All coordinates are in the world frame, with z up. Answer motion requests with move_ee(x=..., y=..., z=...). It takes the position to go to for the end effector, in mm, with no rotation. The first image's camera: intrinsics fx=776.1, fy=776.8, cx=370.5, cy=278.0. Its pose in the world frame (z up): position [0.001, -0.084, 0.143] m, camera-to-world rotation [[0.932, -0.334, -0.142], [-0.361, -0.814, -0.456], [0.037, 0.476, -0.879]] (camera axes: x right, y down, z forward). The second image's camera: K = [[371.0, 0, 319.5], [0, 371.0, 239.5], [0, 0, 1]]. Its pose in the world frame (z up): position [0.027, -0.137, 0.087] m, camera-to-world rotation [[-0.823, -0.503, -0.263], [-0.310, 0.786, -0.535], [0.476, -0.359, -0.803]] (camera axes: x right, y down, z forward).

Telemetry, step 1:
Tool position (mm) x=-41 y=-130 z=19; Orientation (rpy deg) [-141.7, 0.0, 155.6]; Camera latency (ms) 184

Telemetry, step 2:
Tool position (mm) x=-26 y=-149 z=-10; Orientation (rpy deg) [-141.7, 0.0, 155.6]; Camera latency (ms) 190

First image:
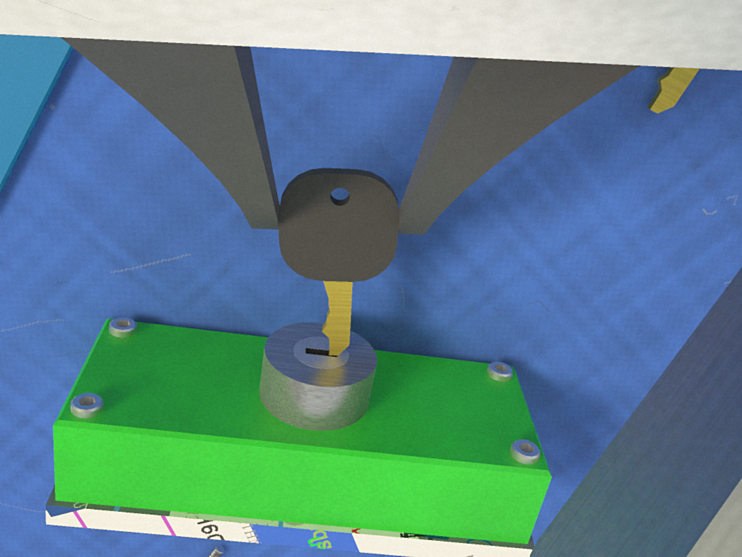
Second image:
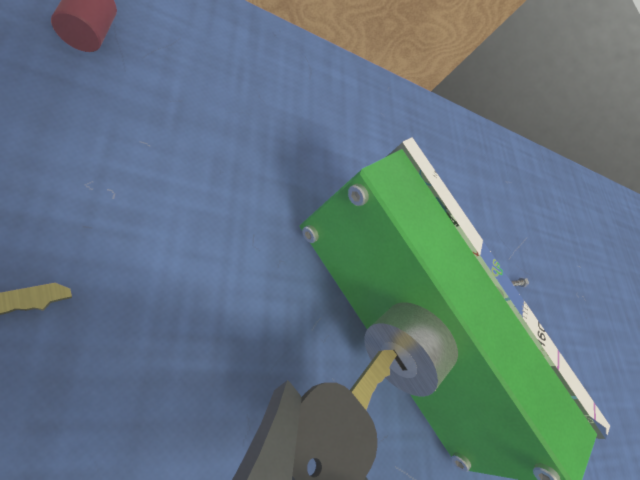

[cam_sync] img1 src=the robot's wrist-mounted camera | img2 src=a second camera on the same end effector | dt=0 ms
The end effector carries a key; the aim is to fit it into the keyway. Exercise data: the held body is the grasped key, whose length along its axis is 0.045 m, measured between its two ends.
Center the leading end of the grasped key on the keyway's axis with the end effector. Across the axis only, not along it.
move_ee(x=-28, y=-148, z=-10)
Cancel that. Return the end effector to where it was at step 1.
move_ee(x=-41, y=-130, z=19)
